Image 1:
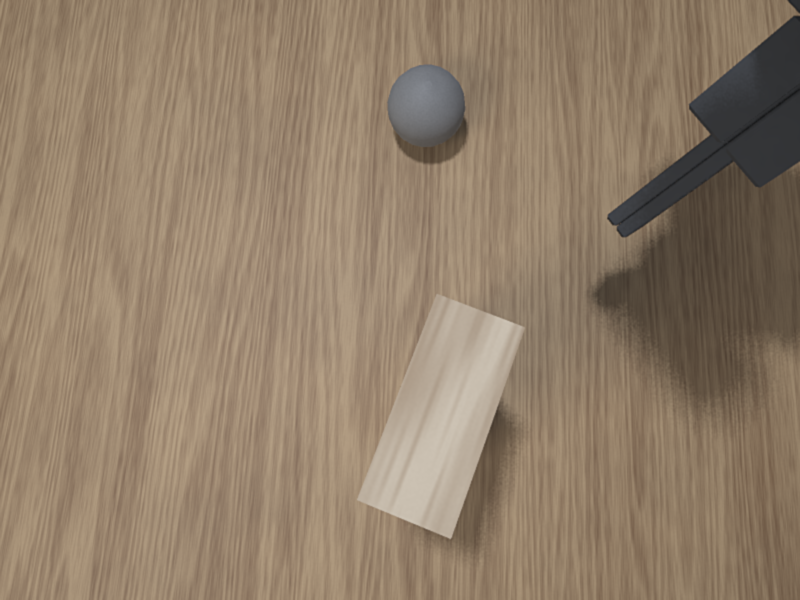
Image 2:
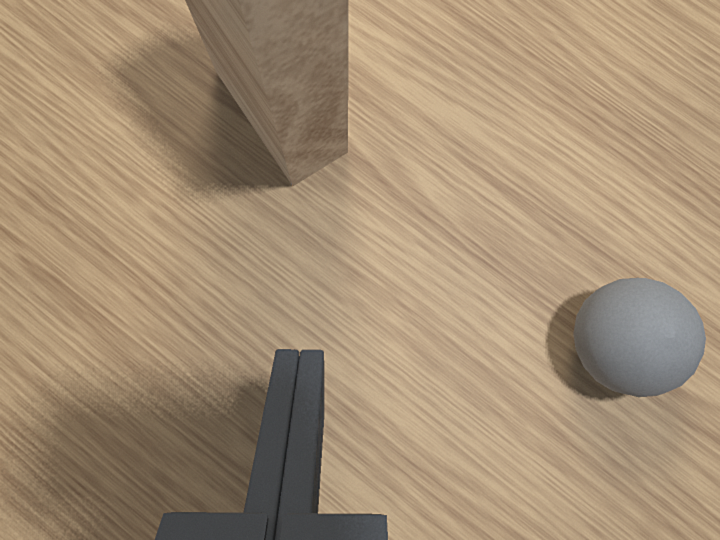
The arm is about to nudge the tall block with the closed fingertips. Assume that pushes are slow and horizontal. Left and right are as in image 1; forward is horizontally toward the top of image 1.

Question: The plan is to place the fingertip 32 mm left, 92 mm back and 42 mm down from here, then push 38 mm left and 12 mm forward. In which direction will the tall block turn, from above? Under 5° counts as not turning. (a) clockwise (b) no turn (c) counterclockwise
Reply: a
